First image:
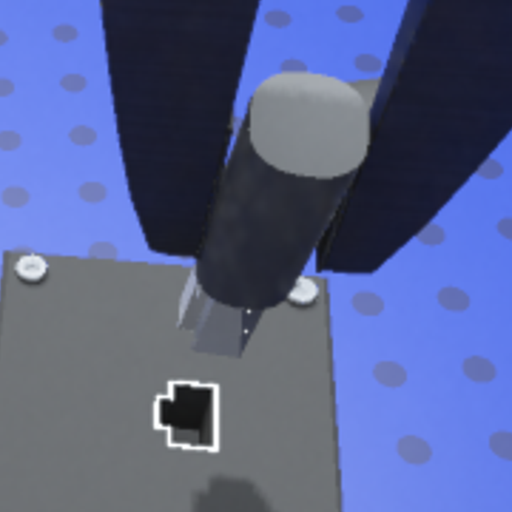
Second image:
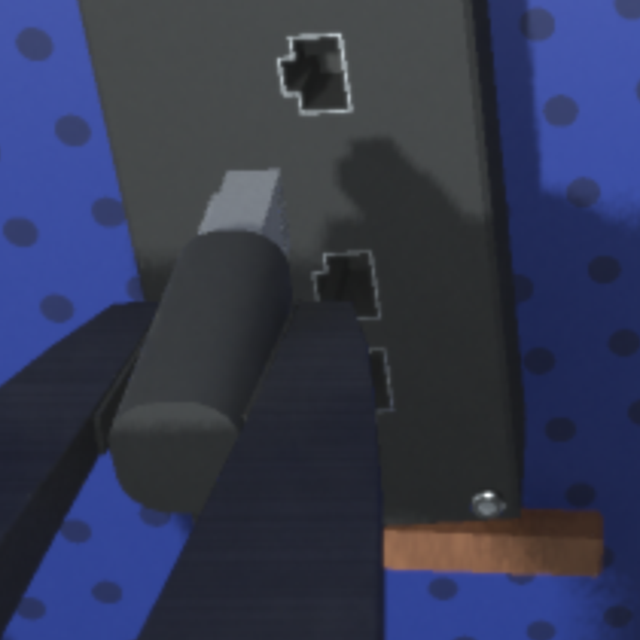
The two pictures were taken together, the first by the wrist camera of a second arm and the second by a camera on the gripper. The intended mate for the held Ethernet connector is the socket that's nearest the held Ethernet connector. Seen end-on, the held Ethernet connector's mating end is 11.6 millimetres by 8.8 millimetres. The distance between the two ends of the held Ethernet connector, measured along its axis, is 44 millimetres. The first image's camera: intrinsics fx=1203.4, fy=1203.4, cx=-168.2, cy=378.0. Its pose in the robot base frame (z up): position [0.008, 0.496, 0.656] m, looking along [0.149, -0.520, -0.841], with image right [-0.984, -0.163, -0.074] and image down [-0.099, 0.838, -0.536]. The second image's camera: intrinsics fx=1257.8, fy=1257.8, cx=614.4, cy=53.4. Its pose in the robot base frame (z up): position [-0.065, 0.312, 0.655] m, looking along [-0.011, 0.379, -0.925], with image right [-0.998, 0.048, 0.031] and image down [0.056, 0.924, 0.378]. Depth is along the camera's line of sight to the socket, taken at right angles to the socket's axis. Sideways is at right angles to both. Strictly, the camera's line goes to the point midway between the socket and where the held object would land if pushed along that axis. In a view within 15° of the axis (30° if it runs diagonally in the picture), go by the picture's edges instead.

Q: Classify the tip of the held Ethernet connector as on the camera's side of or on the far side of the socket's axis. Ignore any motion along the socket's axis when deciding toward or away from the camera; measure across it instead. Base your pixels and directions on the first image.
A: camera's side

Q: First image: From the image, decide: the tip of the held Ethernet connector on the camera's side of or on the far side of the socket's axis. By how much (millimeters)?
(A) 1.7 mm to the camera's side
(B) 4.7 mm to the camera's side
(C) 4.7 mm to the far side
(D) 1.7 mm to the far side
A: B

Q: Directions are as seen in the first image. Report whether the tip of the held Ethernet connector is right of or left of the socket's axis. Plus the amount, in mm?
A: left, 1.1 mm

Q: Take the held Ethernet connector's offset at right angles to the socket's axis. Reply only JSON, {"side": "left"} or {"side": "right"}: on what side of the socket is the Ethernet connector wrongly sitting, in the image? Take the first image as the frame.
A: {"side": "left"}

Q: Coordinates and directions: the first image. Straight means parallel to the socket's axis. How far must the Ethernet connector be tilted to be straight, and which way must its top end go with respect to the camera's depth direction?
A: 4 degrees, top end away from the camera

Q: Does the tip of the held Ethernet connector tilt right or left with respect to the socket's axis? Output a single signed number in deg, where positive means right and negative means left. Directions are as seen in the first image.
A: -3

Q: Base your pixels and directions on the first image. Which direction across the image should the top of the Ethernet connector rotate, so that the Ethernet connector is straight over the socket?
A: Left

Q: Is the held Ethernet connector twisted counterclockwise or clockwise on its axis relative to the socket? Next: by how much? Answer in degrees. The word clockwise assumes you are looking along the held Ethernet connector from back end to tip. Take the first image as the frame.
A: clockwise, 3°

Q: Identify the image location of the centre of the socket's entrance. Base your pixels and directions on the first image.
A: (192, 415)

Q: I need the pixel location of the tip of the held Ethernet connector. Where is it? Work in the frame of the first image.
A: (217, 320)

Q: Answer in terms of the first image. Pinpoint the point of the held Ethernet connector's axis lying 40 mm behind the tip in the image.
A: (298, 145)

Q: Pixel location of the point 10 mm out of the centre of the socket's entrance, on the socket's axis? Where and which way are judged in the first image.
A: (203, 383)

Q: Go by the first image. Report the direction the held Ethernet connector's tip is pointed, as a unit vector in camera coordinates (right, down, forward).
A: [0.05, 0.46, 0.89]

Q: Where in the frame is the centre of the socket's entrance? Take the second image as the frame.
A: (320, 74)

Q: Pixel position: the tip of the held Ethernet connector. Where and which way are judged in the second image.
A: (259, 207)

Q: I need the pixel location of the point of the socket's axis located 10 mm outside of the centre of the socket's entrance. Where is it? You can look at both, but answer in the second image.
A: (307, 101)

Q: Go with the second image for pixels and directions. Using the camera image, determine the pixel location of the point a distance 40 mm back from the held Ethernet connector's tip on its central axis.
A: (188, 430)

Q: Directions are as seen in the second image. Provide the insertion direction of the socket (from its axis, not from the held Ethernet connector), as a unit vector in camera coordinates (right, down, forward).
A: [-0.03, -0.38, 0.93]

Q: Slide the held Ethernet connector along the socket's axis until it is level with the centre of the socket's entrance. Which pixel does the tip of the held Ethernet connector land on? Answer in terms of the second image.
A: (309, 100)

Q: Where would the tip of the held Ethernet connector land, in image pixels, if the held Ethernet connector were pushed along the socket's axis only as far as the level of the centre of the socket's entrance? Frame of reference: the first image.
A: (178, 435)
